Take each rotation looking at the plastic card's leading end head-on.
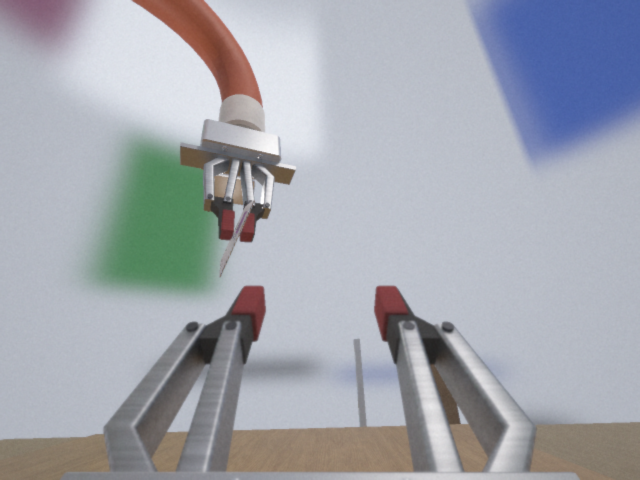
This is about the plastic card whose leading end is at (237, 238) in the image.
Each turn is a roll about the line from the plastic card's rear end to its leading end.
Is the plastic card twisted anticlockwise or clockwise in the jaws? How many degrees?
Clockwise, 17°

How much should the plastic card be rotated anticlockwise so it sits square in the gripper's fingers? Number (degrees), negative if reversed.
17
